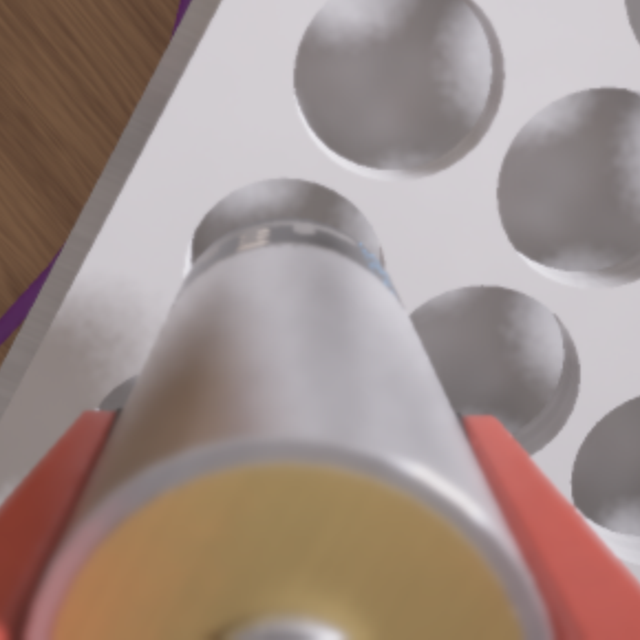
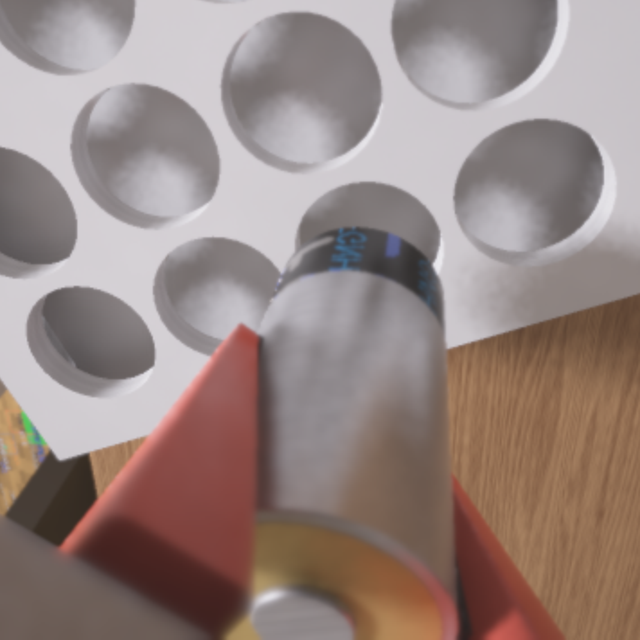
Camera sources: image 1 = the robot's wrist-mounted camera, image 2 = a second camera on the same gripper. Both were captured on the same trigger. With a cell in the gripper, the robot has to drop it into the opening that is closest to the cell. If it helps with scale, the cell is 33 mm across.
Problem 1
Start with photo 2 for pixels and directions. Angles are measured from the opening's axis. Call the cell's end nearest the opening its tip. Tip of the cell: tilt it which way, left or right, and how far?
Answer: 2.5° to the left

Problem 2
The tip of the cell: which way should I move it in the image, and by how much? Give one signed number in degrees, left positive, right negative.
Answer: 2.5°

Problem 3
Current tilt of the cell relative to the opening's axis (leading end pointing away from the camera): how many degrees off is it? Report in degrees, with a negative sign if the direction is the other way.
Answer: -3.9

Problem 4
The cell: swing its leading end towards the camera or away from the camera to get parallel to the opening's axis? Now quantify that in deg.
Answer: 3.9 degrees away
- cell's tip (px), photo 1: (287,330)
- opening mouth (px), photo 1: (284,275)
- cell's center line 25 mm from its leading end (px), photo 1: (287,414)
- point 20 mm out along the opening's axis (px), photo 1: (284,327)
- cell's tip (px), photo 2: (360,299)
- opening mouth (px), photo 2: (368,251)
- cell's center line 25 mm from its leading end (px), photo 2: (345,386)
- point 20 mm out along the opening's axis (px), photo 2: (364,295)
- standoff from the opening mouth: 21.7 mm
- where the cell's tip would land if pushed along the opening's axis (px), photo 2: (365,251)
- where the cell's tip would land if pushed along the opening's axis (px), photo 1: (287,274)

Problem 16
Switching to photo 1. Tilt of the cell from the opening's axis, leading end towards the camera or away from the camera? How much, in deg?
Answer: 4.6 degrees away

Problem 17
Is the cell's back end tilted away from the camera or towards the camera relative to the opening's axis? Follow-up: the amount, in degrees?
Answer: 4.6 degrees towards
